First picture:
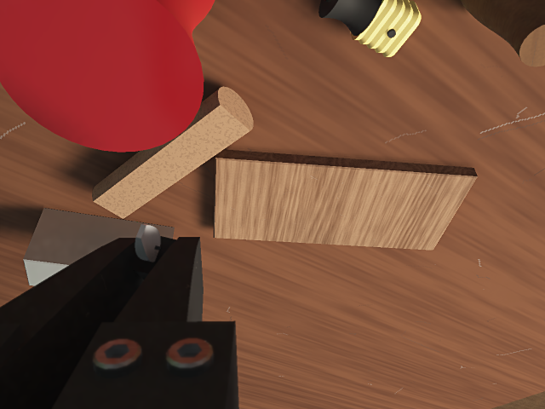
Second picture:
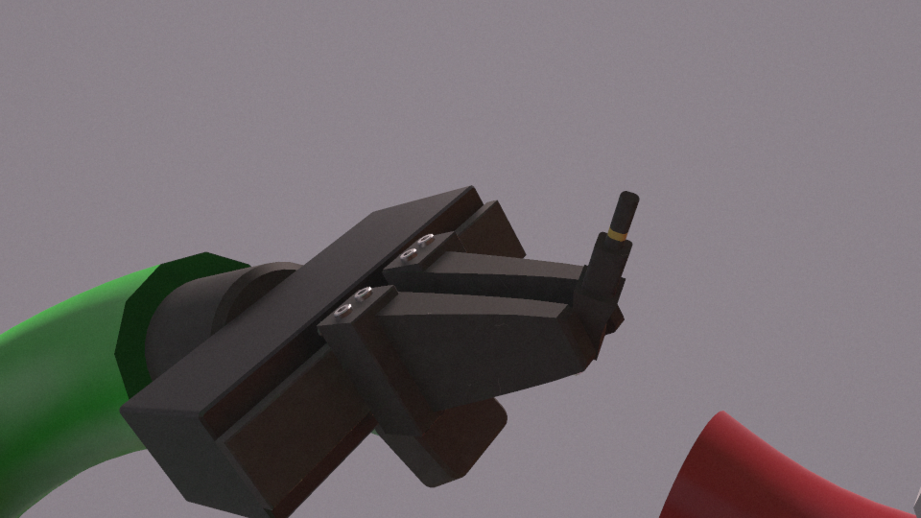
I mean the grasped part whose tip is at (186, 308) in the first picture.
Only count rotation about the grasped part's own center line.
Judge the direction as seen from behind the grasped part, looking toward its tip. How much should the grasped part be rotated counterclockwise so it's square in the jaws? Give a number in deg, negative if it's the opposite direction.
14.6
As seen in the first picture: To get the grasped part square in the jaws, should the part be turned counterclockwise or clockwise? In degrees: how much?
14.6° counterclockwise
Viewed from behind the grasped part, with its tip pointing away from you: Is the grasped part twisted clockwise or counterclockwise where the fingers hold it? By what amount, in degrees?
14.6° clockwise
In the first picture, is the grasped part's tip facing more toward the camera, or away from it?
away
